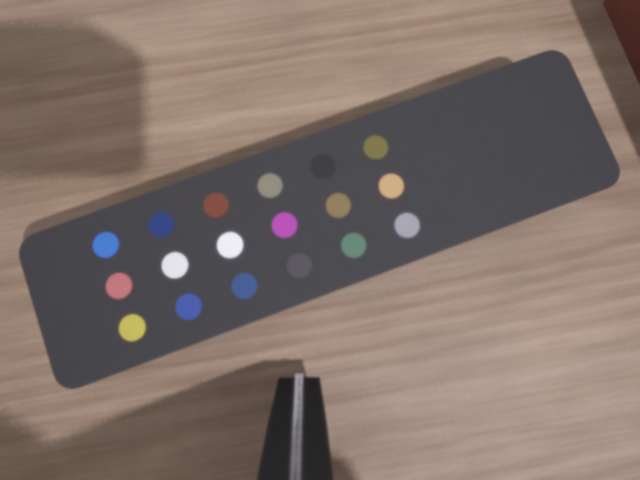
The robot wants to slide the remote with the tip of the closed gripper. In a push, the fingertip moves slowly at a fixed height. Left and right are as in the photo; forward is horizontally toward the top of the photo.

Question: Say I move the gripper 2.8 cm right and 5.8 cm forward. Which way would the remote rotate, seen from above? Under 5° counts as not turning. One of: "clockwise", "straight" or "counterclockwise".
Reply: counterclockwise

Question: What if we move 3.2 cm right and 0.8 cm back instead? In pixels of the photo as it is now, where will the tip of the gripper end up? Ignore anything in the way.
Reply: (409, 423)

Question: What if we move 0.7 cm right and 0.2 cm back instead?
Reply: (323, 405)

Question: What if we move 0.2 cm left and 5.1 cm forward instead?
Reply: (294, 227)

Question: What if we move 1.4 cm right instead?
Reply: (348, 397)
